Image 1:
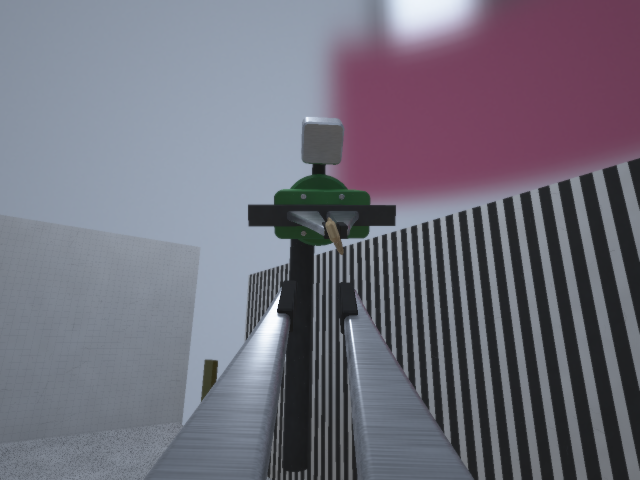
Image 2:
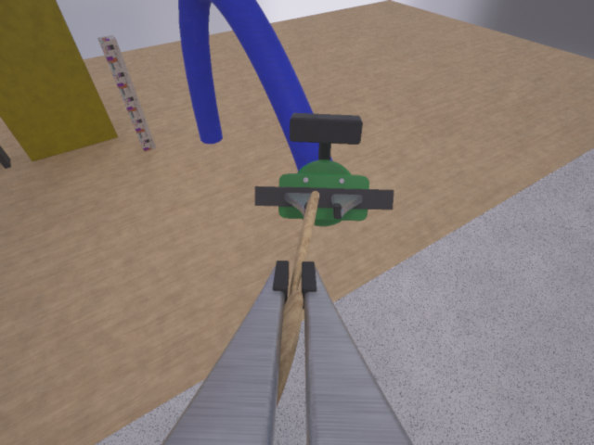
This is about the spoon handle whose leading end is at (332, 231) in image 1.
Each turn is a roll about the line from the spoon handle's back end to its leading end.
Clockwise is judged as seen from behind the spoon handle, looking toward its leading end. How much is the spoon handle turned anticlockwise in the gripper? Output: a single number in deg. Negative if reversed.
-20
